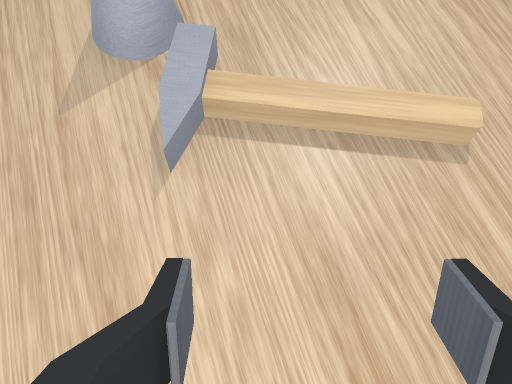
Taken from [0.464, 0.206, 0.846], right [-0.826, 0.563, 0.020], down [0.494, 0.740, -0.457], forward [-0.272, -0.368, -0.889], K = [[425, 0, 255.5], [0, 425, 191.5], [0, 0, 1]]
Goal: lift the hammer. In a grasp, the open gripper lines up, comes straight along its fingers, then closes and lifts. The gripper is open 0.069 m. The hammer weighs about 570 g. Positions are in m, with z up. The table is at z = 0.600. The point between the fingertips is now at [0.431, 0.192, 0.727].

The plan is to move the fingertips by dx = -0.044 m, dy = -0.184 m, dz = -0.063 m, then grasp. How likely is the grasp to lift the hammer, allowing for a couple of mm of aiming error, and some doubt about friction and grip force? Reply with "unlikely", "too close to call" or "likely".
unlikely

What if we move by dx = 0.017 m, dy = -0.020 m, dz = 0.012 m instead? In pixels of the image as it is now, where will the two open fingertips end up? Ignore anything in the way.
[93, 253] and [355, 253]

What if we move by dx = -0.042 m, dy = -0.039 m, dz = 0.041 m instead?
[240, 34] and [507, 37]

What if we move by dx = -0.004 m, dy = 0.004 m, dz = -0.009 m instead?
[213, 301] and [442, 301]
